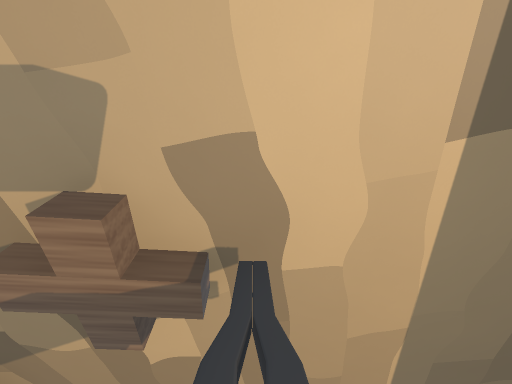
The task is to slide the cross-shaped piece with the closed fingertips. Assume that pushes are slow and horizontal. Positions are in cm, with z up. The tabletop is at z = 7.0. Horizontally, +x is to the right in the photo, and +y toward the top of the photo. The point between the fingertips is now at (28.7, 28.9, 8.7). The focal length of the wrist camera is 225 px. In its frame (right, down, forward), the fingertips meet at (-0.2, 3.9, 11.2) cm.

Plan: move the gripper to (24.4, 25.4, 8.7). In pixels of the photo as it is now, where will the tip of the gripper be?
(177, 312)

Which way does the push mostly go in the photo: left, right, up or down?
left

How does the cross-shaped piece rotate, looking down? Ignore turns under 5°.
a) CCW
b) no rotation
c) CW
c
